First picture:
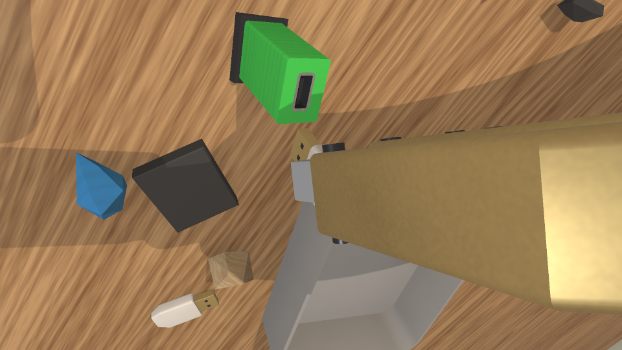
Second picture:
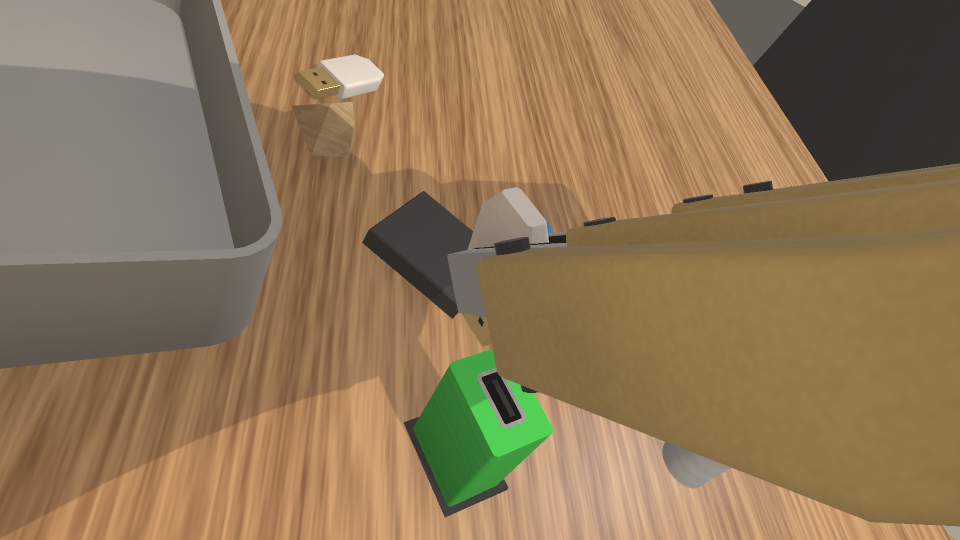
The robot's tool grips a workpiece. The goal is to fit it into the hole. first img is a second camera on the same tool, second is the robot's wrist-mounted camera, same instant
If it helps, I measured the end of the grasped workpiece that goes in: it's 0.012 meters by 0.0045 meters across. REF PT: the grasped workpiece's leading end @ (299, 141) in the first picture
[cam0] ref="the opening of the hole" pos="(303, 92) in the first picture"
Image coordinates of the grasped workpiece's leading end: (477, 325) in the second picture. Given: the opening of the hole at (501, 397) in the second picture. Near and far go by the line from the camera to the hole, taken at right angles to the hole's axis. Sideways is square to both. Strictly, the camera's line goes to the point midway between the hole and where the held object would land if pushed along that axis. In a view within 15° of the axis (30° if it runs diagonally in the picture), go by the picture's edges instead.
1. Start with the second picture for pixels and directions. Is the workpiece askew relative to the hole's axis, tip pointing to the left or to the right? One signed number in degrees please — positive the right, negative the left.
7
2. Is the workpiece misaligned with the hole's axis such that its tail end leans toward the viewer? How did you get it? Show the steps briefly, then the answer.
If it were straight, the workpiece would be seen about 36° from end-on
It's seen about 40° from end-on
Its tail end leans 40 - 36 = 4° away from the viewer, so its tip points toward the viewer
=> no
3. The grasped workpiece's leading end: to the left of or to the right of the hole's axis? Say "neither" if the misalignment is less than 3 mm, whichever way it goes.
left
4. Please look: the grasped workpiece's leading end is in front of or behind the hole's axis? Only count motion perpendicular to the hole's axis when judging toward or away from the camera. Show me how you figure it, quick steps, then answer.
The second picture: tip at (477, 325), hole at (501, 397)
The first picture: tip at (299, 141), hole at (303, 92)
Let g be the gap along the axis, d the offset away from the second picture's camera, and s the offset to the right in the second picture
s ≈ -14.0 mm
In the second picture it looks 9.5 mm out along the axis: 0.53 g + 0.85 d + 0.08 s = 9.5
In the first picture it looks 10.7 mm out along the axis: 0.62 g - 0.28 d - 0.73 s = 10.7
Solving: g = 5.0 mm, d = 9.4 mm
=> behind
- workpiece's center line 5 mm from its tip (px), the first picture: (304, 150)
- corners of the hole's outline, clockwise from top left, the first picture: (300, 75), (313, 75), (306, 108), (294, 108)
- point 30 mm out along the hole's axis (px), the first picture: (349, 136)
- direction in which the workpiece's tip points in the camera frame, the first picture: [-0.44, -0.67, 0.59]
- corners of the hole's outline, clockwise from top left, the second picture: (480, 377), (497, 371), (522, 417), (505, 425)
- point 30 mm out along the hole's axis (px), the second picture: (552, 333)
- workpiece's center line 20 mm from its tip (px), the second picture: (499, 269)
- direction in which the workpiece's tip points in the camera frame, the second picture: [-0.24, 0.67, 0.70]
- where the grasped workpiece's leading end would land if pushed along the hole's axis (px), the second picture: (471, 335)
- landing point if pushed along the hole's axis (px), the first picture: (293, 134)
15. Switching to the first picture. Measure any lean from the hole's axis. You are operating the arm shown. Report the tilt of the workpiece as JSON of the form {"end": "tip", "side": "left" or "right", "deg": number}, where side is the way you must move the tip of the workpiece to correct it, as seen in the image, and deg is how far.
{"end": "tip", "side": "left", "deg": 5}
